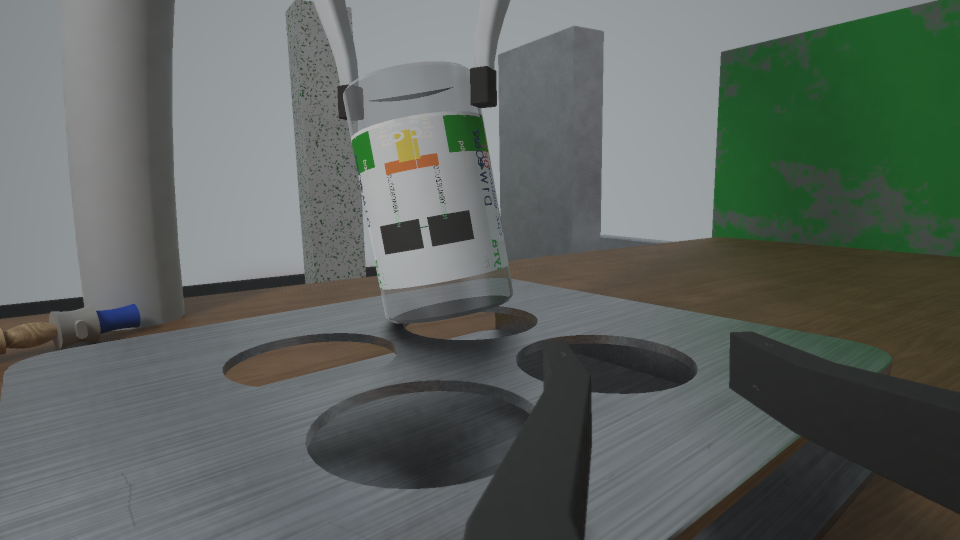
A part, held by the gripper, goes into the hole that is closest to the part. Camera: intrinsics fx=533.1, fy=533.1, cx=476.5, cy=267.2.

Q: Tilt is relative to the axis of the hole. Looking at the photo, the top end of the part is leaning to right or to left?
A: left
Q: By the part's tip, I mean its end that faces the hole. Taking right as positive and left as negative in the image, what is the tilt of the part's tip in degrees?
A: 9°
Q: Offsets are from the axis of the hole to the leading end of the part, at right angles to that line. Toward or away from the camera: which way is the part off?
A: Away from the camera
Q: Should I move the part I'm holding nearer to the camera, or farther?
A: I should move it nearer.
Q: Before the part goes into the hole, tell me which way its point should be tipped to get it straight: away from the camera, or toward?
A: Away
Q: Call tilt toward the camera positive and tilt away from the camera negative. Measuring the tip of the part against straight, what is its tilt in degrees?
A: +5°
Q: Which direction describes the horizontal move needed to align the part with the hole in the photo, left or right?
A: Right
